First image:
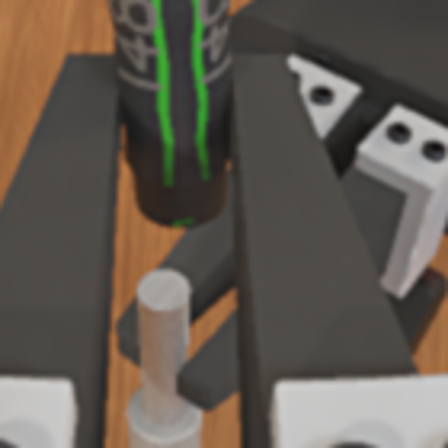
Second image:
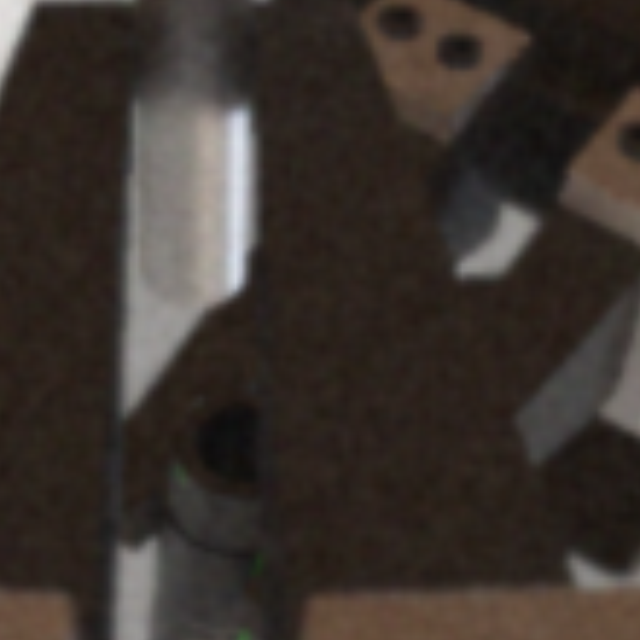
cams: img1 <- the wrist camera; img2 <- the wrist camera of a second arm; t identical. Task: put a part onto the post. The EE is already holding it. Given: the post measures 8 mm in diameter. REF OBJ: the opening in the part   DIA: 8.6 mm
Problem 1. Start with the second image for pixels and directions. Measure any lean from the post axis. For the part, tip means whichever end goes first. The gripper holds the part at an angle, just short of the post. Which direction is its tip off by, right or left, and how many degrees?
Right, 4 degrees

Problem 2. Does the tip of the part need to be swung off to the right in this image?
No.

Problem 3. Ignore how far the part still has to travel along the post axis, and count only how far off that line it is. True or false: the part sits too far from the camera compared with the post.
True

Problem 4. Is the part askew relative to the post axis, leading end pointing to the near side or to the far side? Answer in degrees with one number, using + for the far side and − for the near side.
0
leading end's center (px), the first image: [181, 196]
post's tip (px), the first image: [163, 290]
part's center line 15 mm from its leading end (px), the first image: [175, 107]
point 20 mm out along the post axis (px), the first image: [163, 202]
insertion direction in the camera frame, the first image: [0.01, 0.78, 0.62]
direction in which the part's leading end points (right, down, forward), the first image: [0.06, 0.81, 0.59]
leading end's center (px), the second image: [242, 443]
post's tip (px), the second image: [192, 268]
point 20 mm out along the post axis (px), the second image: [191, 420]
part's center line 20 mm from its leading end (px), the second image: [222, 557]
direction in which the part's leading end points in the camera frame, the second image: [0.06, -0.77, -0.63]
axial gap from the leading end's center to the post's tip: 25.8 mm
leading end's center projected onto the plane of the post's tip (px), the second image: [250, 252]
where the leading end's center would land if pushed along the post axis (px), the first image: [179, 312]
